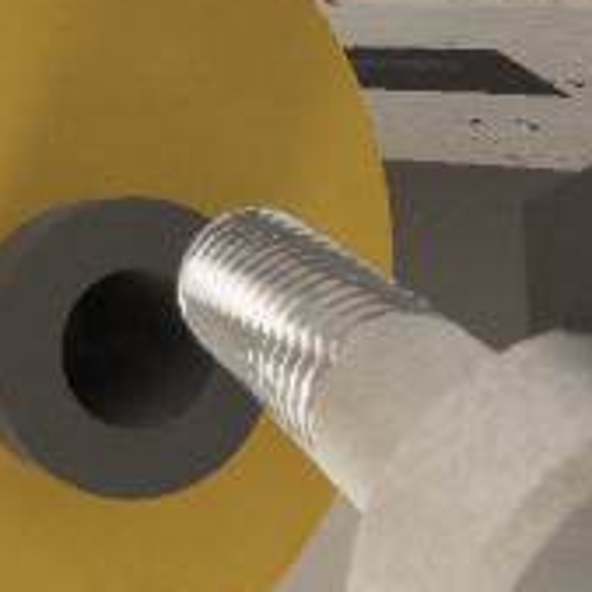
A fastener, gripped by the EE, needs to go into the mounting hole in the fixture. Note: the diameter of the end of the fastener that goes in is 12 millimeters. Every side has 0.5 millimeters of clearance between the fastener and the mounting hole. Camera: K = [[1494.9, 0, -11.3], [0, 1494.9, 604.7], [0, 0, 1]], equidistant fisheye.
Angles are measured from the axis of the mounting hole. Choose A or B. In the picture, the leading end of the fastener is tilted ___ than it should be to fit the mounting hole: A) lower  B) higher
B

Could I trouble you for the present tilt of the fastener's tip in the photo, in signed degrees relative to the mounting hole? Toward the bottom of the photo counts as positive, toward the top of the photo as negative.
-14.6°

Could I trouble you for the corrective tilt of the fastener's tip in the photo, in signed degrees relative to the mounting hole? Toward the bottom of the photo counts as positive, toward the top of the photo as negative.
+14.6°

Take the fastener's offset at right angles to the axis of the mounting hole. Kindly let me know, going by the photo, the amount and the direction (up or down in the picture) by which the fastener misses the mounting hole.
Up, 6.2 mm

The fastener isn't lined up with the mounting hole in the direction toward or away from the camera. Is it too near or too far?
Too far

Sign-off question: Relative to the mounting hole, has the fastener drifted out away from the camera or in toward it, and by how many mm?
Out away from the camera, 5.0 mm

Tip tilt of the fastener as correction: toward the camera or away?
As correction, the tip should be tilted 4.1° toward the camera.
